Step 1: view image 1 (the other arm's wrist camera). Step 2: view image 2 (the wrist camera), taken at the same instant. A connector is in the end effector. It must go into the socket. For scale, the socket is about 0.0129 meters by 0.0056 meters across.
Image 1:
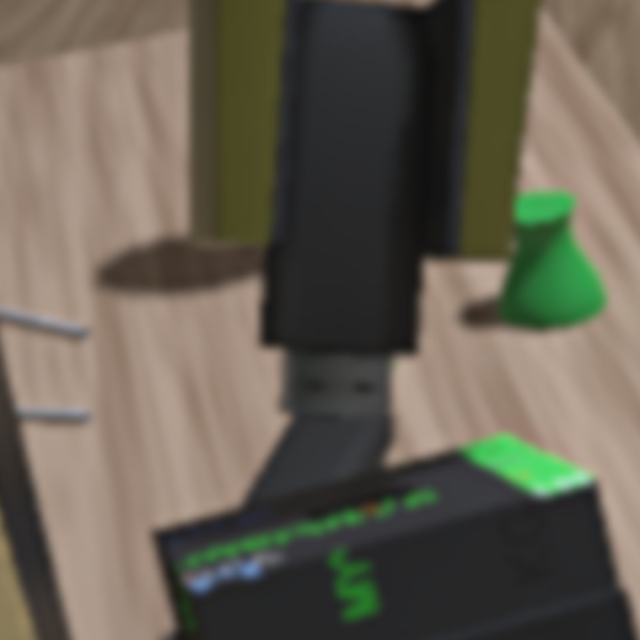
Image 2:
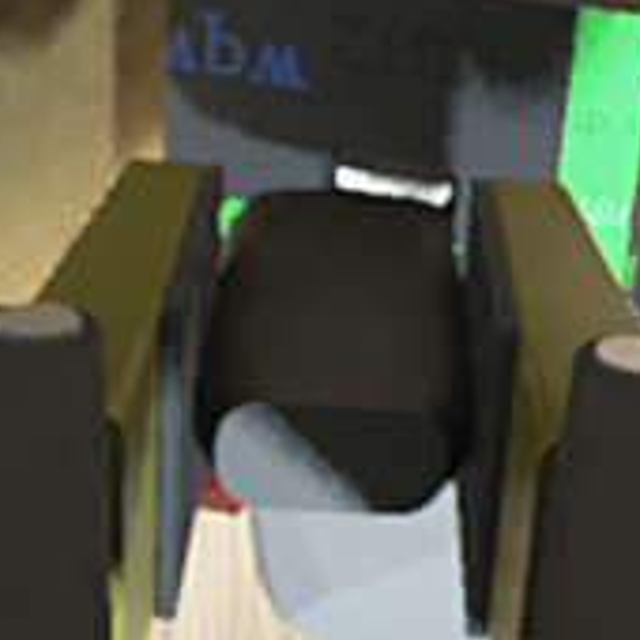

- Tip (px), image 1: (334, 416)
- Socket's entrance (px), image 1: (361, 504)
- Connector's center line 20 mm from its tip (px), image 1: (345, 235)
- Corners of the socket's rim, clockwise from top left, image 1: (301, 516), (411, 485), (421, 492), (309, 523)
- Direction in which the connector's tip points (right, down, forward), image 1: [-0.06, 1.00, -0.02]
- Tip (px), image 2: (345, 217)
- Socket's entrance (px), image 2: (387, 188)
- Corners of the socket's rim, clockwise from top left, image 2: (321, 146), (460, 171), (454, 231), (317, 204)
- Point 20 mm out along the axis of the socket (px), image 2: (309, 270)
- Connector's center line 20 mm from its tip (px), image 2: (340, 304)
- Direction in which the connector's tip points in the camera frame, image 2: [0.07, -0.32, 0.94]
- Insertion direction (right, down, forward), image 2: [0.38, -0.34, 0.86]
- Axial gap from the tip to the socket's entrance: 10 mm
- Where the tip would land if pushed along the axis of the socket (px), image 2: (382, 179)
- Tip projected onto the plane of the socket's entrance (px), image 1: (355, 504)

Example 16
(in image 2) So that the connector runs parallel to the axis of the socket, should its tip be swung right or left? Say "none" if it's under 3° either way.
Right

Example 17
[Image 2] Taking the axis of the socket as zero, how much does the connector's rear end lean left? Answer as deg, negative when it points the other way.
-18.1

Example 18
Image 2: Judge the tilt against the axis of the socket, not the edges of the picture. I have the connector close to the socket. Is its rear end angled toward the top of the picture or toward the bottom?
Top

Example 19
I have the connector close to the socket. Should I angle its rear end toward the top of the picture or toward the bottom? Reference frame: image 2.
Bottom

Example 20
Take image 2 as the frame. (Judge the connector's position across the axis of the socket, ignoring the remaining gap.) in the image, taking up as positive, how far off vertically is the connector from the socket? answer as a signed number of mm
+1 mm

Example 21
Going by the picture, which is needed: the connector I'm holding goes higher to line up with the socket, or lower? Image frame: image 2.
lower

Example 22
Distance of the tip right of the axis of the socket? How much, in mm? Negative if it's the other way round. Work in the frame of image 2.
0

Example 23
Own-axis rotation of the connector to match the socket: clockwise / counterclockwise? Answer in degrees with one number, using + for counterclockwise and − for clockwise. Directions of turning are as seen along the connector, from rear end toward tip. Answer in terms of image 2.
-1.5

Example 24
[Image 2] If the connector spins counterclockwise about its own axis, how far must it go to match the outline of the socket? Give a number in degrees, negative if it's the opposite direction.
-1.5
